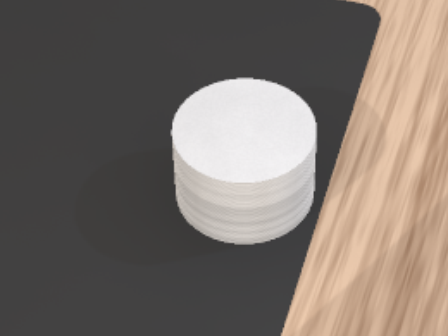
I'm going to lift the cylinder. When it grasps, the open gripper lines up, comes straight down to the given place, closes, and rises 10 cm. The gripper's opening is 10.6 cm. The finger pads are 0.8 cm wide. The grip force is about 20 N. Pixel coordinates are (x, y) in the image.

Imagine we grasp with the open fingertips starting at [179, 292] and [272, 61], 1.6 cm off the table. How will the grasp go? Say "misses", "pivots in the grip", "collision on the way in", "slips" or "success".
success
